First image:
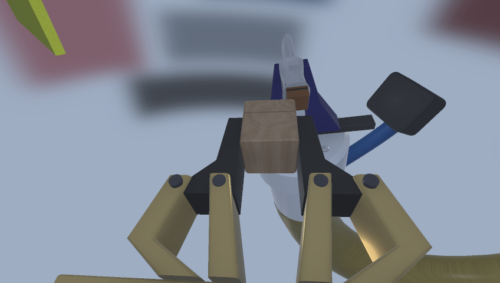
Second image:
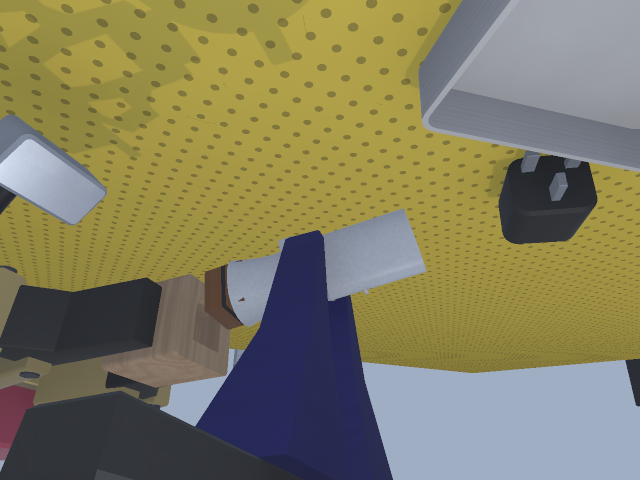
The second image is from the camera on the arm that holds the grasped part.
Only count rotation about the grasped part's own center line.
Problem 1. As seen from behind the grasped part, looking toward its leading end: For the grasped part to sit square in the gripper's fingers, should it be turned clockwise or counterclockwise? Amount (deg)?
clockwise, 5°
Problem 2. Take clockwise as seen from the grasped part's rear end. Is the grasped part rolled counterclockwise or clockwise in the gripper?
counterclockwise
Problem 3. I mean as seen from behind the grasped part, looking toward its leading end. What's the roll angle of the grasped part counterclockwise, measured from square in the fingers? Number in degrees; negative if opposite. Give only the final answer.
5
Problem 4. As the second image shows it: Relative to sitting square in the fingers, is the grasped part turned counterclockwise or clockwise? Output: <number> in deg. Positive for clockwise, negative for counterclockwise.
-5
